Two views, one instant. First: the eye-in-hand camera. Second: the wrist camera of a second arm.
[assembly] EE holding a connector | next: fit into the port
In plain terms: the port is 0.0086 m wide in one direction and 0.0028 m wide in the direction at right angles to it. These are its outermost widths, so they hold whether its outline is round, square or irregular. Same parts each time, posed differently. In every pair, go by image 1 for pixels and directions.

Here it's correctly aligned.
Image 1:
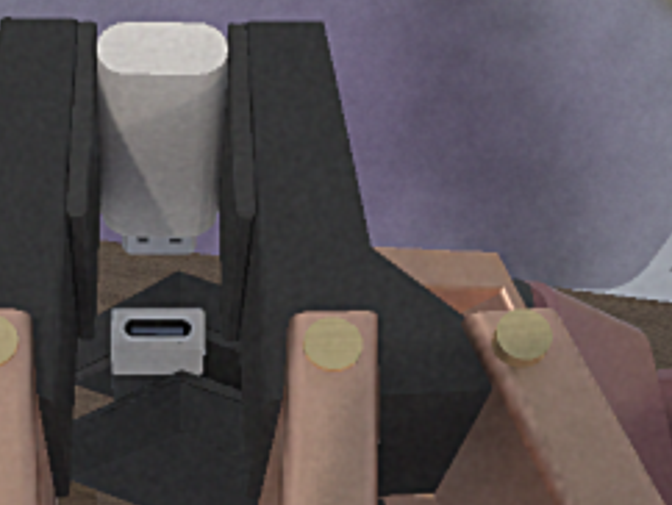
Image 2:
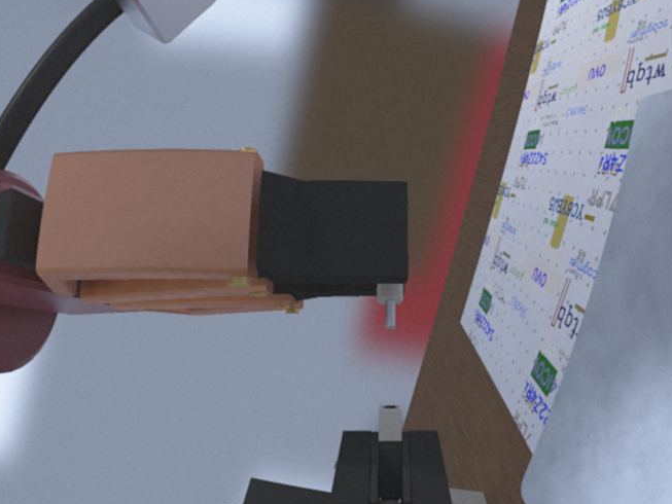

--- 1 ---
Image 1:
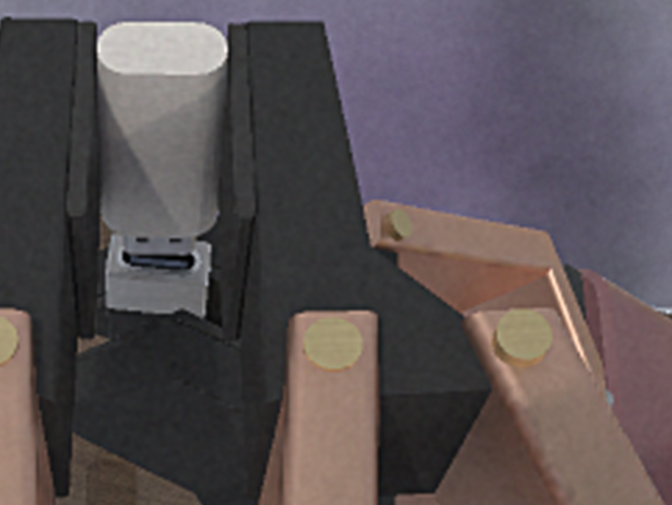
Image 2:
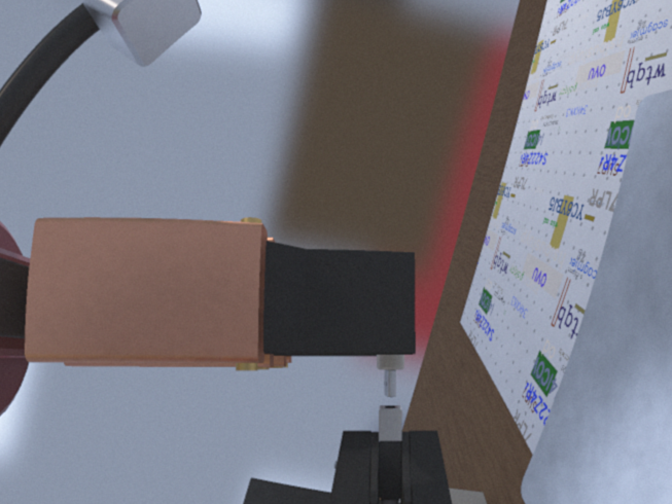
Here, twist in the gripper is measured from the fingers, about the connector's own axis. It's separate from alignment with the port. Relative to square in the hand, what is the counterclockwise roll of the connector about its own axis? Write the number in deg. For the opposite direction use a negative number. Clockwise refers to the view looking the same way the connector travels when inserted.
0
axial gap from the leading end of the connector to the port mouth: 0.28 cm

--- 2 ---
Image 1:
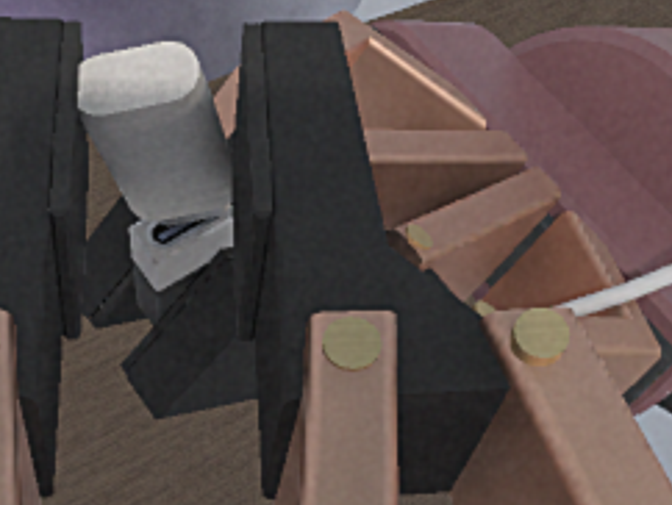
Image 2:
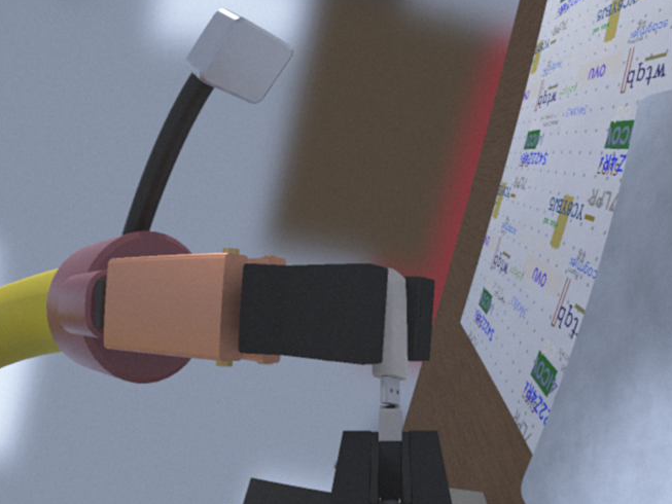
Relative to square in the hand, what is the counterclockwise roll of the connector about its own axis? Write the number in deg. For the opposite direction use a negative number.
+8
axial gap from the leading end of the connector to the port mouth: 0.08 cm

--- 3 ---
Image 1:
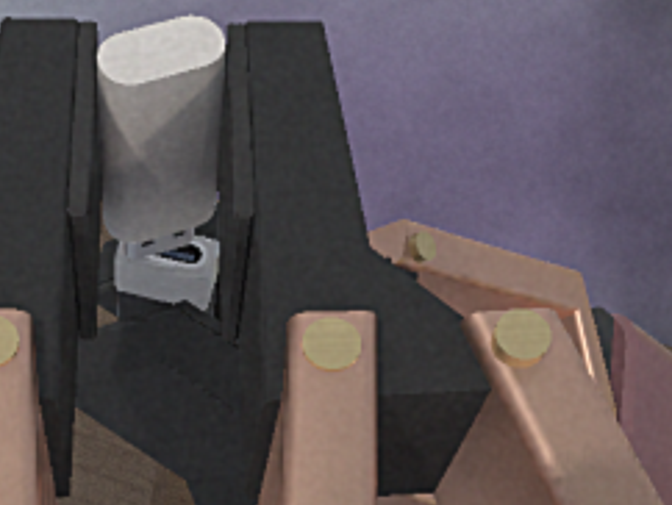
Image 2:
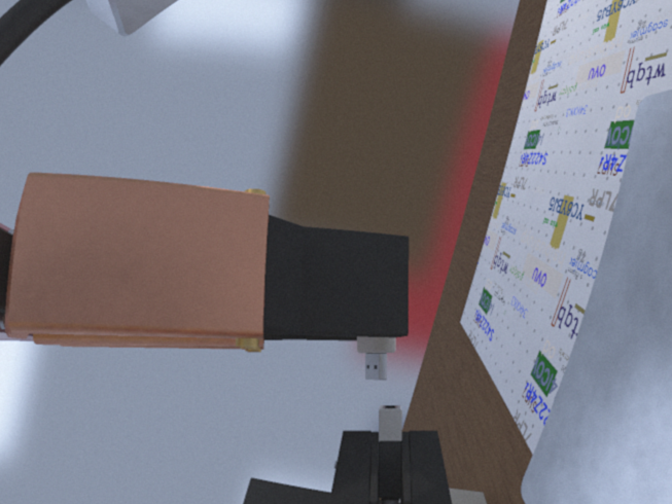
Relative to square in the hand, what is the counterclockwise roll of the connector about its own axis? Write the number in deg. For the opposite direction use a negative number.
+20
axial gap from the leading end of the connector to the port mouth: 0.72 cm

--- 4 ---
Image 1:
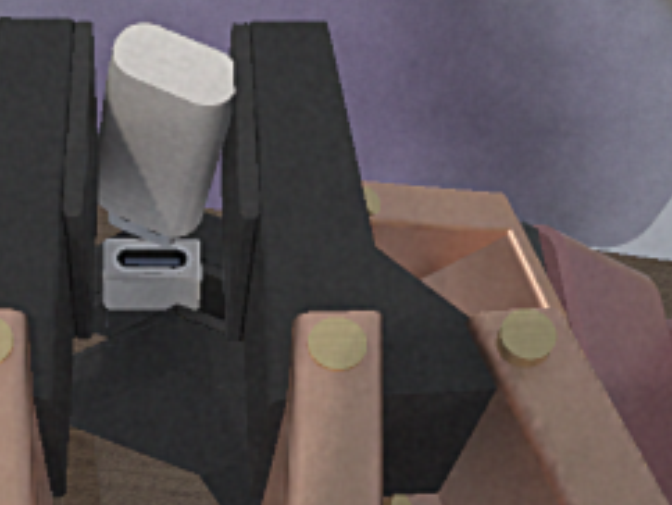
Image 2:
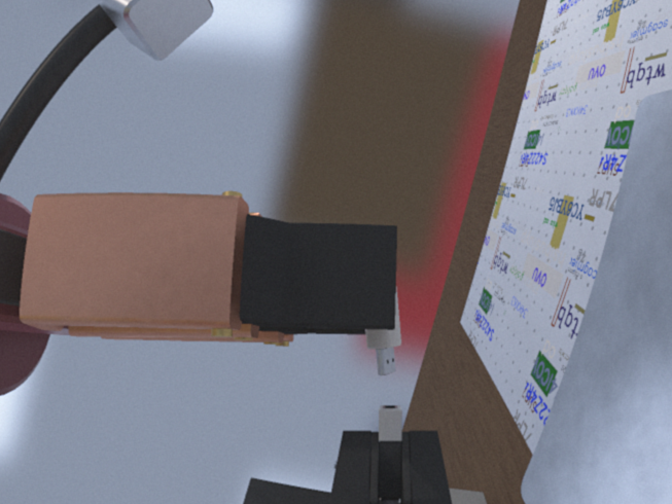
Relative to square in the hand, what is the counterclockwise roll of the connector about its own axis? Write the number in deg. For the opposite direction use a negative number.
-23
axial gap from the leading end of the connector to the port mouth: 0.87 cm
